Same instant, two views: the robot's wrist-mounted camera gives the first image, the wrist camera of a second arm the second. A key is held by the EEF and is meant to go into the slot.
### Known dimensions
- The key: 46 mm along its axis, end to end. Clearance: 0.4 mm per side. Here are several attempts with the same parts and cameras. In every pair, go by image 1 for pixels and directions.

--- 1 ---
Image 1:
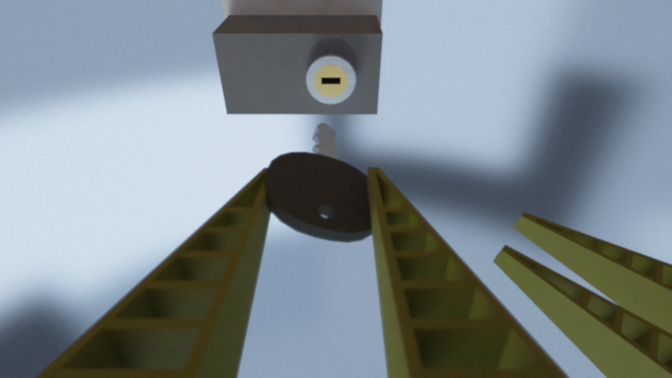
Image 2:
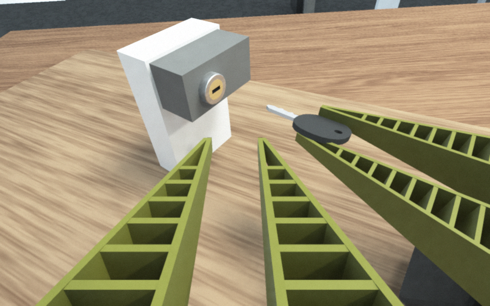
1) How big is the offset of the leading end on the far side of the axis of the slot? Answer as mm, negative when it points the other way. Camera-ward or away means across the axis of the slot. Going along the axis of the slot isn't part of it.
0

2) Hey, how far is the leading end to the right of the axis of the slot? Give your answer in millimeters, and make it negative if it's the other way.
-2
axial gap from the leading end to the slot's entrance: 36 mm

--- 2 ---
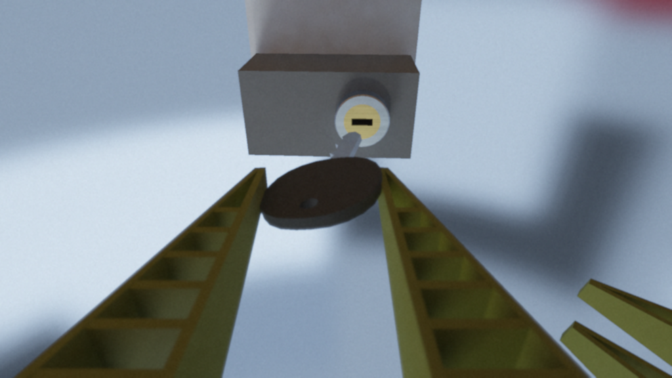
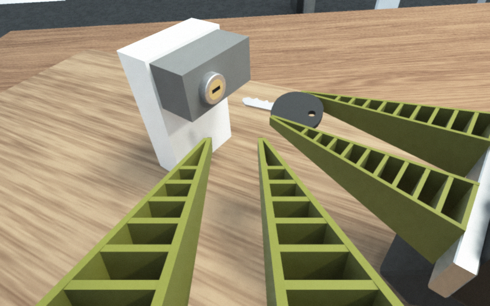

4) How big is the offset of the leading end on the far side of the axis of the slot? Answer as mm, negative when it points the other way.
-3

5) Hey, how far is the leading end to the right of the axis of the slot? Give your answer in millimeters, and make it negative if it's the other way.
-3
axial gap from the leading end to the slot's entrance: 18 mm

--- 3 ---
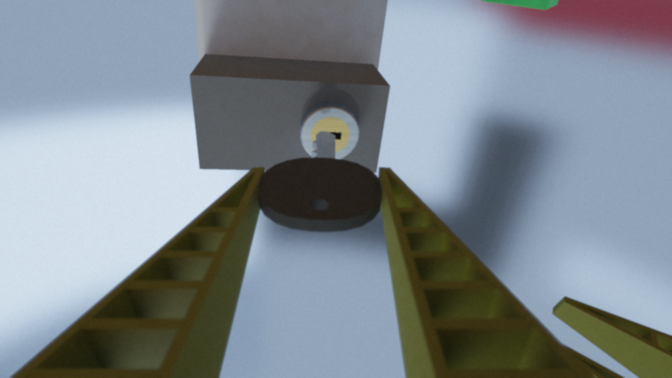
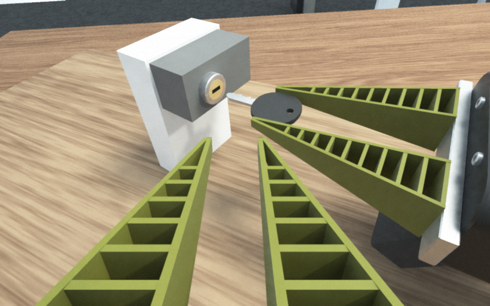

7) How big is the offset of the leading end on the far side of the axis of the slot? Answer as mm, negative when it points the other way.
-4

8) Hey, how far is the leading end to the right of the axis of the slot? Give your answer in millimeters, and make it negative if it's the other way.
-2
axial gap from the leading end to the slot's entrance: 6 mm

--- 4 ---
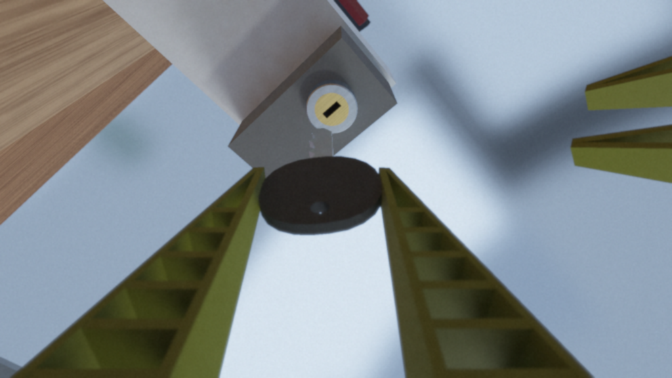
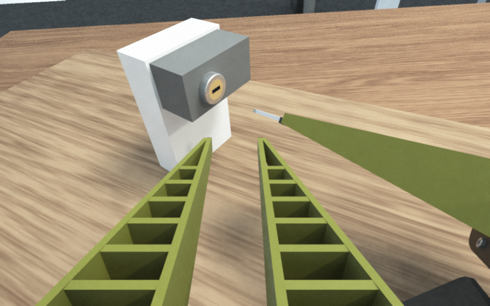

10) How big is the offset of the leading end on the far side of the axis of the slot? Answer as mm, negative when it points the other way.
-3

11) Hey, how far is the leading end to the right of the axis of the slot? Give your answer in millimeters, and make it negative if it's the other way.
-3
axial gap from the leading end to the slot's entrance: 28 mm
